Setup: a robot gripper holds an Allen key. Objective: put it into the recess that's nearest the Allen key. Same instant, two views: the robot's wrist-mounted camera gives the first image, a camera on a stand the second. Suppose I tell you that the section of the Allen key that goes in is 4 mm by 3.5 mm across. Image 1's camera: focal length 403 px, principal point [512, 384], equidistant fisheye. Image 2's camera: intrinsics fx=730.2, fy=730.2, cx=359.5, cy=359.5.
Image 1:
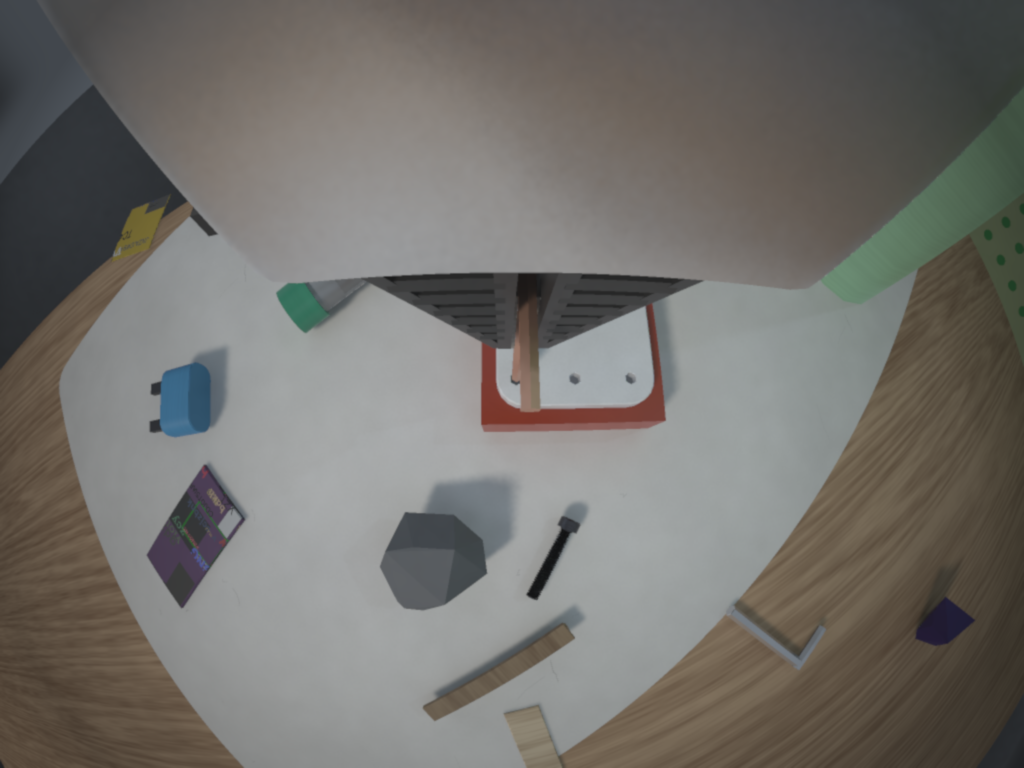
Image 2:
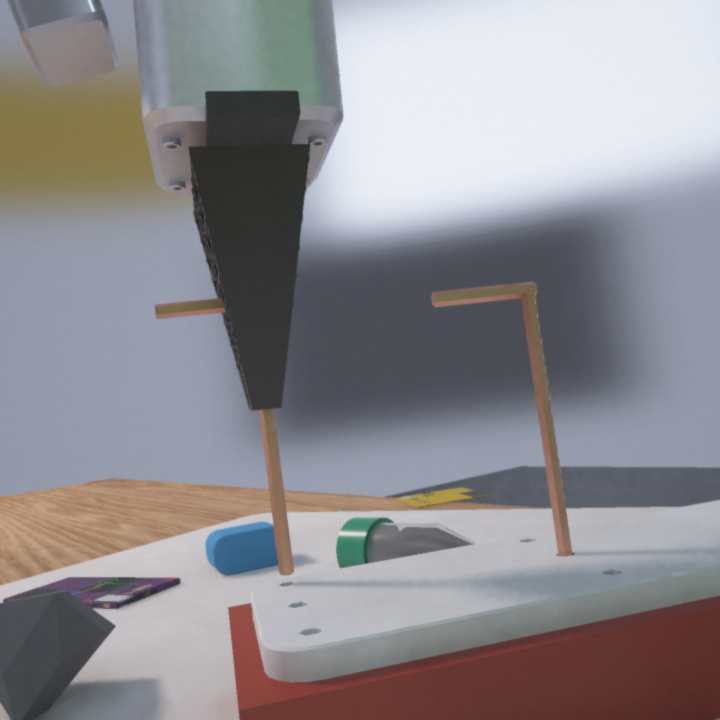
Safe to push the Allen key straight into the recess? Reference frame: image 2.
Yes. It's lined up and straight, so guide it straight in.
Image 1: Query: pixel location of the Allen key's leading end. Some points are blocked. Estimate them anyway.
[516, 377]
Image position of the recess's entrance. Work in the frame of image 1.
[516, 378]
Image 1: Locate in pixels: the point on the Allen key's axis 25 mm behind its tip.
[518, 356]
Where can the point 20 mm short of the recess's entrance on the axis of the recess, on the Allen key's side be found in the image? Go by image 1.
[518, 363]
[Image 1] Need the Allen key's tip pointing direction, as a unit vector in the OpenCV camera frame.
[-0.02, 0.24, 0.97]
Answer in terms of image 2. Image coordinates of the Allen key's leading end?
[287, 574]
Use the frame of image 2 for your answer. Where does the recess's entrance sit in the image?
[288, 583]
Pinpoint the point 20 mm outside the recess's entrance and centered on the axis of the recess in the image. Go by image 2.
[279, 509]
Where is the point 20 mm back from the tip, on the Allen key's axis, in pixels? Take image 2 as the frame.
[277, 500]
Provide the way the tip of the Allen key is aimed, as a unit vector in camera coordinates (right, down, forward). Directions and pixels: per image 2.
[0.13, 0.99, -0.06]
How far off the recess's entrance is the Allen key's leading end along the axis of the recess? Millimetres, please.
3 mm
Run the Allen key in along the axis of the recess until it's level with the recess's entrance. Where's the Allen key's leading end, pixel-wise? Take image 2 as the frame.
[288, 583]
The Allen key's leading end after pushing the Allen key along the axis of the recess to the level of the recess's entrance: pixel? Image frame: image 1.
[516, 378]
